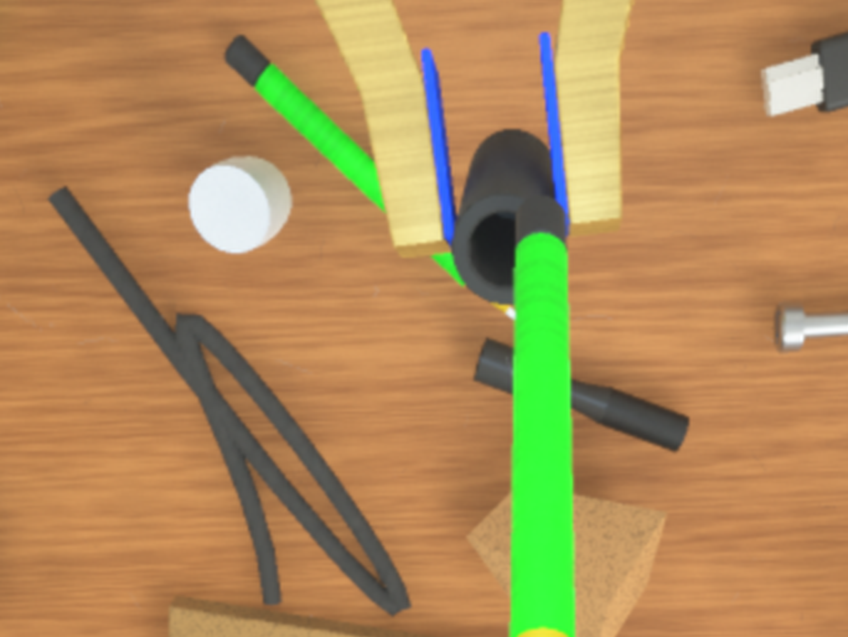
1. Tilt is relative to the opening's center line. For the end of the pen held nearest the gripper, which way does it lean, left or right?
right

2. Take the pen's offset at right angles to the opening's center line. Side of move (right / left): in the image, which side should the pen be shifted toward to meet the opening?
Left

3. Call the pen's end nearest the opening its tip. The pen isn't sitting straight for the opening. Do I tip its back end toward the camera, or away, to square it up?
Toward

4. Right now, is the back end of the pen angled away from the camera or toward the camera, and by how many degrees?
Away from the camera, 20.3 degrees

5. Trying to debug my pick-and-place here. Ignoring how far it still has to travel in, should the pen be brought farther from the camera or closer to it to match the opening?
Farther
